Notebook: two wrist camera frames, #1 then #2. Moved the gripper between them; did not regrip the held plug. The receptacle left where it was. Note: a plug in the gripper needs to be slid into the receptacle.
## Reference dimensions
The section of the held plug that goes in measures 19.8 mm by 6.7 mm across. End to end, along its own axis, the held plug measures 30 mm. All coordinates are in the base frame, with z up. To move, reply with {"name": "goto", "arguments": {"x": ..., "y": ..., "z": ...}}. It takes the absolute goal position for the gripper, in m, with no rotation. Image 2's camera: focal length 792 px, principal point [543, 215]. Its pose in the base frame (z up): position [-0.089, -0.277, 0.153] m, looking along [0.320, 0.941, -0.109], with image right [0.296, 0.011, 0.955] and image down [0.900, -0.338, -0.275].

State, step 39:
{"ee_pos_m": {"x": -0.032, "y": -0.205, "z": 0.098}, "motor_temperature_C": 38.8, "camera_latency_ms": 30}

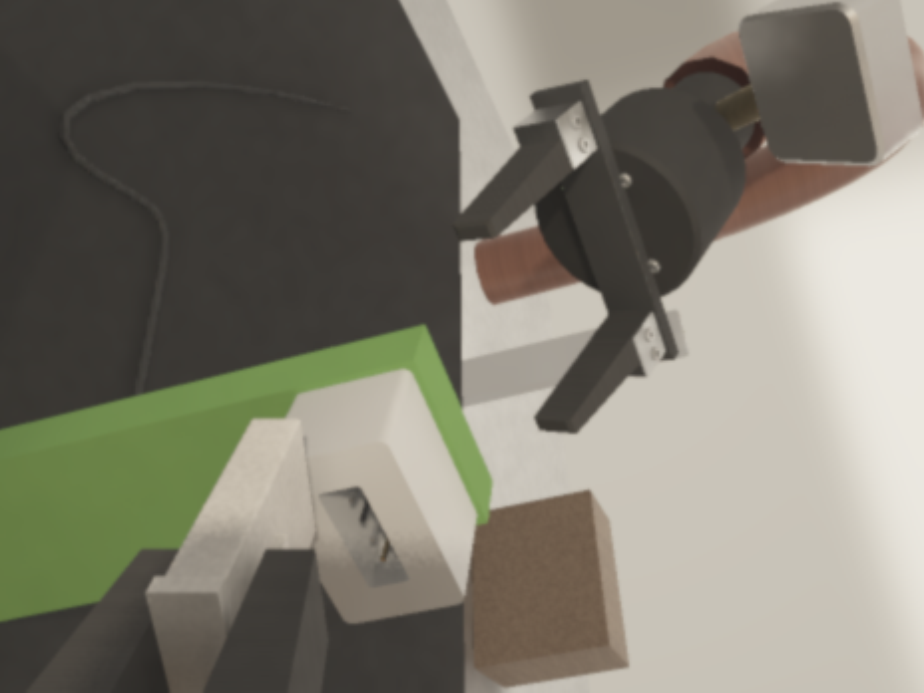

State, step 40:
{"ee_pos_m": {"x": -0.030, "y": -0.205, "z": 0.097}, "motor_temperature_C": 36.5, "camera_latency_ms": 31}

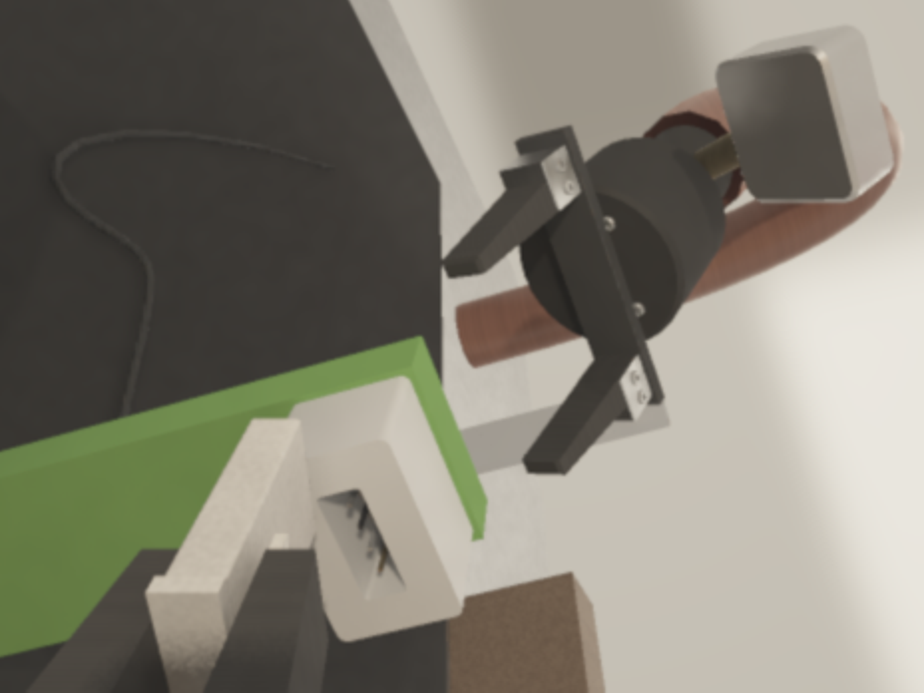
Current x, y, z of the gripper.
{"x": -0.030, "y": -0.205, "z": 0.097}

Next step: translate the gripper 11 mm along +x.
{"name": "goto", "arguments": {"x": -0.019, "y": -0.205, "z": 0.097}}

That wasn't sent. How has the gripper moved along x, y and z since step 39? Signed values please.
{"x": 0.002, "y": 0.000, "z": -0.001}

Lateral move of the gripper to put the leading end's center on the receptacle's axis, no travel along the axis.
{"name": "goto", "arguments": {"x": -0.013, "y": -0.205, "z": 0.101}}
